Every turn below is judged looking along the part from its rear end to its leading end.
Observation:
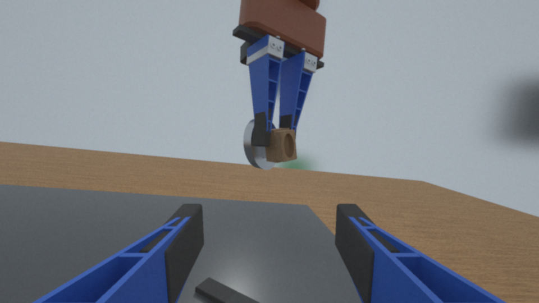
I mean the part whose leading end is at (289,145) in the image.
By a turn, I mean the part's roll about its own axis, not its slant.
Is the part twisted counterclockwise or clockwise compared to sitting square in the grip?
Clockwise
